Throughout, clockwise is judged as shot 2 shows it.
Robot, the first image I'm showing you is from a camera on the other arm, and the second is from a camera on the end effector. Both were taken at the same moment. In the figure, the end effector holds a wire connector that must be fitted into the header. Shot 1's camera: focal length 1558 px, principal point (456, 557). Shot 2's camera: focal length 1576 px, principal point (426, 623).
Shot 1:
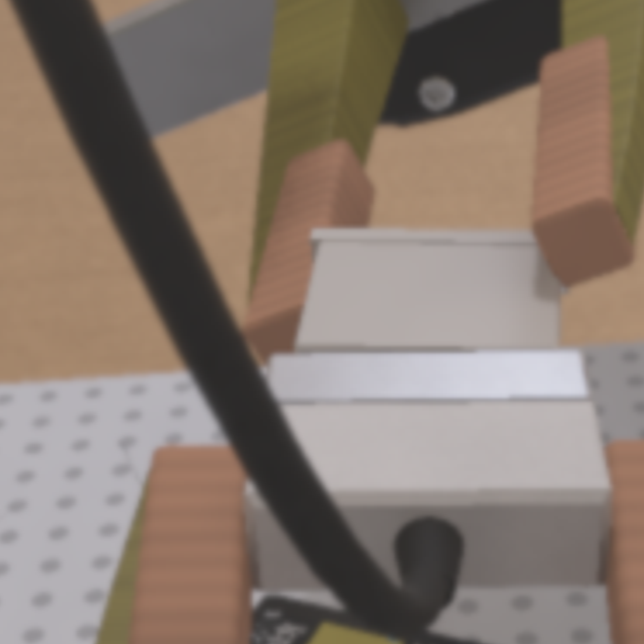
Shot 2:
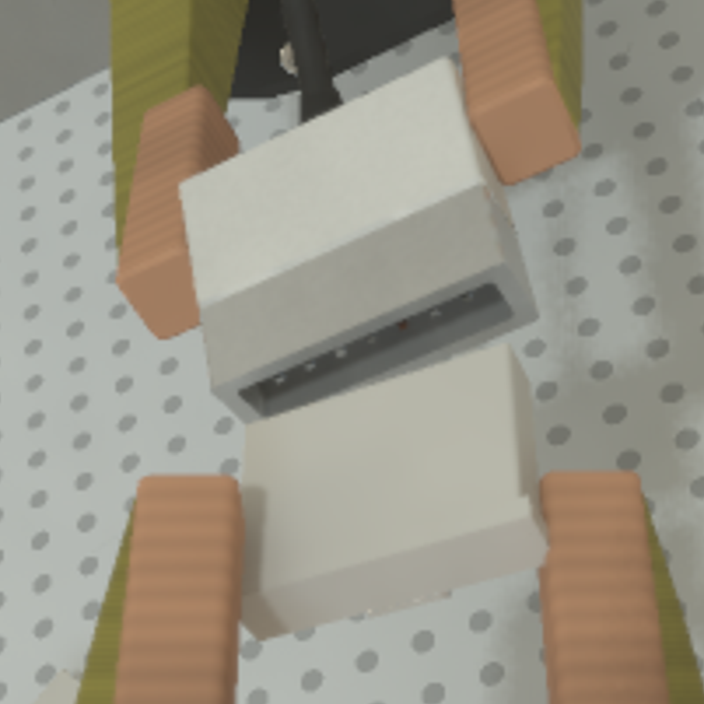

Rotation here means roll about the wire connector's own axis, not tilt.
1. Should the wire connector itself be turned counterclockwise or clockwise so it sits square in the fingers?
clockwise
